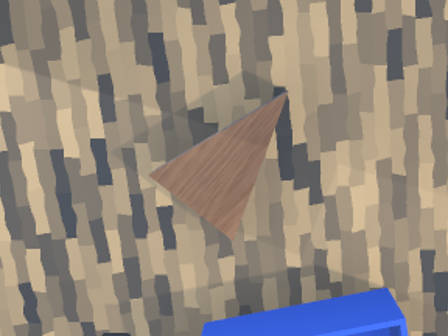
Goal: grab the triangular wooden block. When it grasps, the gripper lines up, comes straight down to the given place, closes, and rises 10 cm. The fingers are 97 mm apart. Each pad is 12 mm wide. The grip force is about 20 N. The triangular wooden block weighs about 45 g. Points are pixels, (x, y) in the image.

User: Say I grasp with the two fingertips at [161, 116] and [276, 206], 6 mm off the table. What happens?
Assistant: It's held firmly, and lifts cleanly.
